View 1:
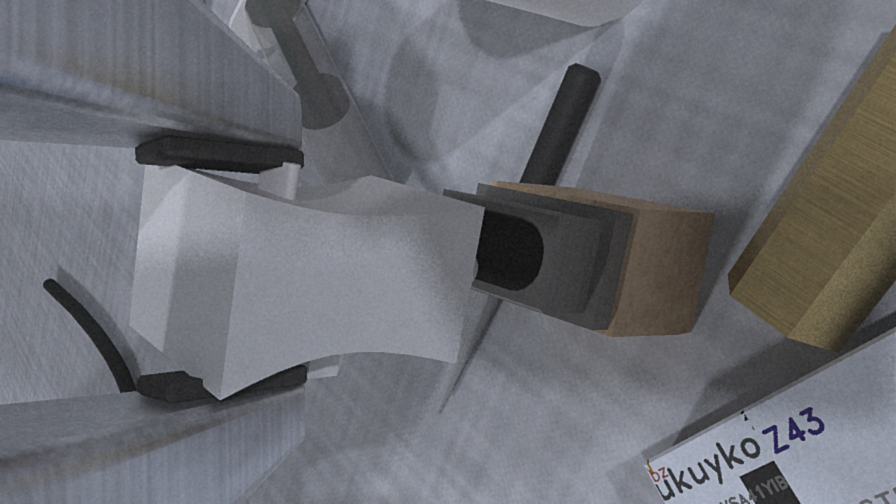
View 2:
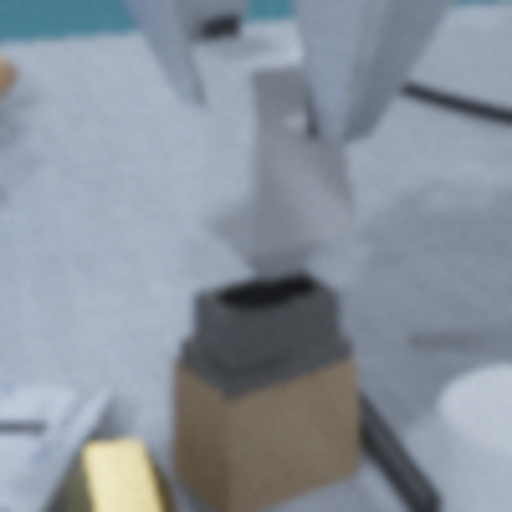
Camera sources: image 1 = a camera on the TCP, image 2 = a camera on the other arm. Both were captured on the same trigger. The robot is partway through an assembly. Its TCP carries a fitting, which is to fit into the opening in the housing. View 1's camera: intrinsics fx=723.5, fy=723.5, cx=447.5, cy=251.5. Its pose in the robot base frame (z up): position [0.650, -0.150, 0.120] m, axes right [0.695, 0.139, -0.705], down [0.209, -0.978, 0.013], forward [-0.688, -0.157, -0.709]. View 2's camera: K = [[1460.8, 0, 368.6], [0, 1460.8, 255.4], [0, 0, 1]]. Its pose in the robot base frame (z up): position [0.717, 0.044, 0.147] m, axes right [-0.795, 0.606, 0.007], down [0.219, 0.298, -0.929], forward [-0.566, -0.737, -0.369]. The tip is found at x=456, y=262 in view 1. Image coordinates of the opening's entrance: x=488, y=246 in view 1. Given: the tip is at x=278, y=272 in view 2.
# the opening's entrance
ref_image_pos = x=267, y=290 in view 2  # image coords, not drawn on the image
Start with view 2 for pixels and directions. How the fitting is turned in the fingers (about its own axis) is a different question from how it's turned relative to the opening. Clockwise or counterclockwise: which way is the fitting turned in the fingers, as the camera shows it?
clockwise
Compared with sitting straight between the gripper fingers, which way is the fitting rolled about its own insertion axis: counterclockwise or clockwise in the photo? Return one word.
clockwise
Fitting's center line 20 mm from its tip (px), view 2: x=277, y=172
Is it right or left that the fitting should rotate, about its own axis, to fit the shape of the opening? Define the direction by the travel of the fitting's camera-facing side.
Right
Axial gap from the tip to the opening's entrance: 1 mm
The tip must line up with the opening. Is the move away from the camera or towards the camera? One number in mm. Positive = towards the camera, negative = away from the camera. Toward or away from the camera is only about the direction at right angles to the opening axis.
6
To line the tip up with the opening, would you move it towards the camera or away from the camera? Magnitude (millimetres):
6 mm towards
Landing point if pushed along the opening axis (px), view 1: x=461, y=263
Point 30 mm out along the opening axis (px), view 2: x=272, y=139
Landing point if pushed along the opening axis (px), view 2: x=277, y=277
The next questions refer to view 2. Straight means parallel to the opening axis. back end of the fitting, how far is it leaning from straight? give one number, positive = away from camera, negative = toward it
+3.5°
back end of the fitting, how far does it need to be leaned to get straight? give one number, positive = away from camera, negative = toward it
-3.5°
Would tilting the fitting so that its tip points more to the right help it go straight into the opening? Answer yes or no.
no
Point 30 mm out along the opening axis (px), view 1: x=322, y=228
